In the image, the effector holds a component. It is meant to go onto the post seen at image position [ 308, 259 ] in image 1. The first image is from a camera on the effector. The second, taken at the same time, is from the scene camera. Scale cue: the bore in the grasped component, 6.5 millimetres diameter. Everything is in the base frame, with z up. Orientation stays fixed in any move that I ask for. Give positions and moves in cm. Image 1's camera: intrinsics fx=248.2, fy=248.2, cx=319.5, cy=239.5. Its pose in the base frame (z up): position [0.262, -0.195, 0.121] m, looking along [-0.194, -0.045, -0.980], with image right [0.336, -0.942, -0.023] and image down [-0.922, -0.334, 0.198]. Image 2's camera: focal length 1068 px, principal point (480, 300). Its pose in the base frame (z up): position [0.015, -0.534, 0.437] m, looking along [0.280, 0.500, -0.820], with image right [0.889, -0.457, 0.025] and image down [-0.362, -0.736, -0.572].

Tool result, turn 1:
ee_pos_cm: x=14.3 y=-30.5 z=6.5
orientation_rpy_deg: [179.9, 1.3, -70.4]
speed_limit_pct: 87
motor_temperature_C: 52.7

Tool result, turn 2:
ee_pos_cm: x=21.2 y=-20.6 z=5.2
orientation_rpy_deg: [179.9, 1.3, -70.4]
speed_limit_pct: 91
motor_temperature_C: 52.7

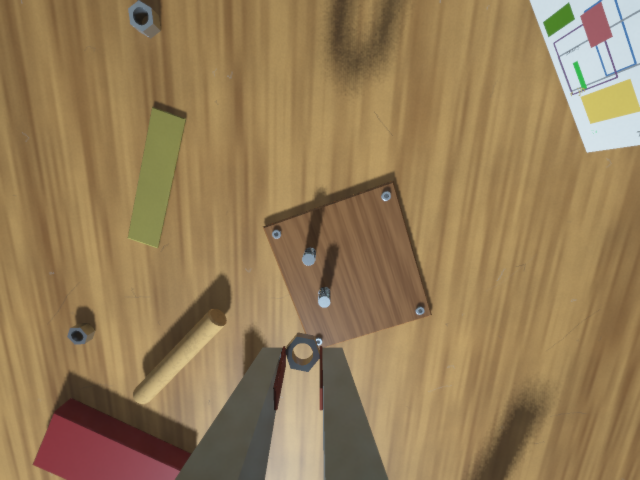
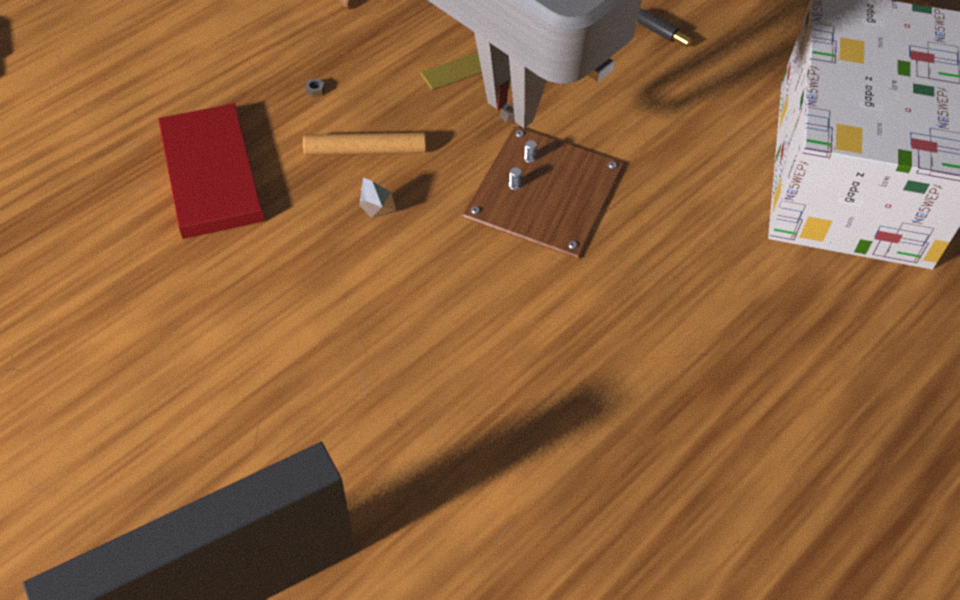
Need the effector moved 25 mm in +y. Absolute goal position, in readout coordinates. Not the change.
x=21.2 y=-18.1 z=5.2
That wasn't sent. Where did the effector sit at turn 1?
x=14.3 y=-30.5 z=6.5
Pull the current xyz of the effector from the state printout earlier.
x=21.2 y=-20.6 z=5.2
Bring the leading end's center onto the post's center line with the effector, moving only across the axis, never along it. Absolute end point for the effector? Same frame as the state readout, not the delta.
x=23.1 y=-19.9 z=5.2
